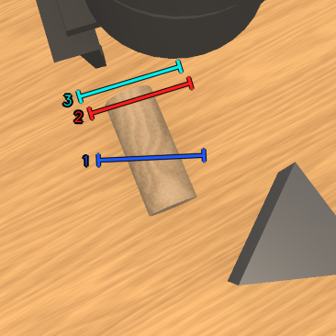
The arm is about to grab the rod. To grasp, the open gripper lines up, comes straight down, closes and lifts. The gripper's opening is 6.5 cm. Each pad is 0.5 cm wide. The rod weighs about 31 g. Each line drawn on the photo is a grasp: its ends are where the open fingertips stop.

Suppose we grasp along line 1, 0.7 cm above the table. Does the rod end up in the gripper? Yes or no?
Yes
